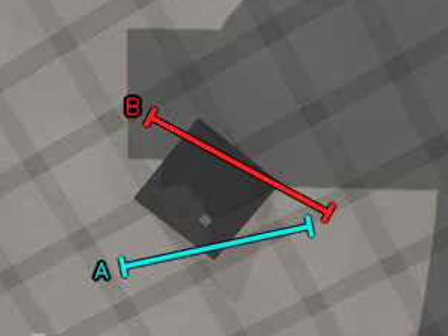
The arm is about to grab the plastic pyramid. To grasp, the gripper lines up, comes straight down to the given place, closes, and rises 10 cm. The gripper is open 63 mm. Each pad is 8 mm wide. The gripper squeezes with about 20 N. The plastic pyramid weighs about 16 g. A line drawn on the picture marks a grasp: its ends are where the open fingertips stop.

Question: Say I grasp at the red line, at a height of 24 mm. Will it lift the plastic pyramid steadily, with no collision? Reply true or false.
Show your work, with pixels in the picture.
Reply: Open fingertips: (150, 117) and (328, 212)
Way in: clear.
Between the pads: nothing. They close 5 mm to the side of it.
Answer: false
